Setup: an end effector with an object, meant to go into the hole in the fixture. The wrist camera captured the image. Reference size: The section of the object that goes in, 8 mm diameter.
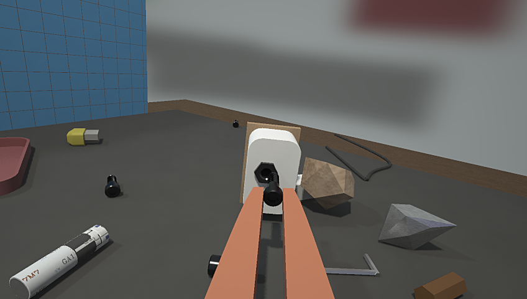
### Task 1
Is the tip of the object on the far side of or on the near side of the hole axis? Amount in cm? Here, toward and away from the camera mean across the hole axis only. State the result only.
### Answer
Near side, 0.52 cm

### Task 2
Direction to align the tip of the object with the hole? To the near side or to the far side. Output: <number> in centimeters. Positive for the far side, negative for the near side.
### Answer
0.52

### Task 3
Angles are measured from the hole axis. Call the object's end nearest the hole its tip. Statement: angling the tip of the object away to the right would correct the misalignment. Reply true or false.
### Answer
false

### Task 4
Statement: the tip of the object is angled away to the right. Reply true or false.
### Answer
true

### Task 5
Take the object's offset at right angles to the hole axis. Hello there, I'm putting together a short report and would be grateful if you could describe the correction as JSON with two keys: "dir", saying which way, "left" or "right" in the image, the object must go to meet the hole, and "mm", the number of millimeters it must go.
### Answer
{"dir": "left", "mm": 5.3}

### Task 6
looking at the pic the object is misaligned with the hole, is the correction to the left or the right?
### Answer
to the left

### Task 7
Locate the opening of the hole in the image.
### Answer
(266, 173)

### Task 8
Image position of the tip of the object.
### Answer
(273, 176)

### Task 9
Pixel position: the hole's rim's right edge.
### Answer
(271, 173)

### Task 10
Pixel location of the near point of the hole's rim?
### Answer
(265, 168)

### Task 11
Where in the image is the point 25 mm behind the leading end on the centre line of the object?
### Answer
(273, 195)

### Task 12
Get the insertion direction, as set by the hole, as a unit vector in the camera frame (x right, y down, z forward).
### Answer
[-0.03, -0.32, 0.95]

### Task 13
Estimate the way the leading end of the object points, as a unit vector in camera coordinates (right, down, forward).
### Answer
[0.05, -0.39, 0.92]

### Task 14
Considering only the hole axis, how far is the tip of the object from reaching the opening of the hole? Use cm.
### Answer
1.89 cm

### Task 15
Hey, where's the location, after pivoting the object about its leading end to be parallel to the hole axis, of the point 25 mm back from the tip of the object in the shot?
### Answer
(276, 193)

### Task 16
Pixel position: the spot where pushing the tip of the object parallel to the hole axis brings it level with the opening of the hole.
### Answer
(272, 166)
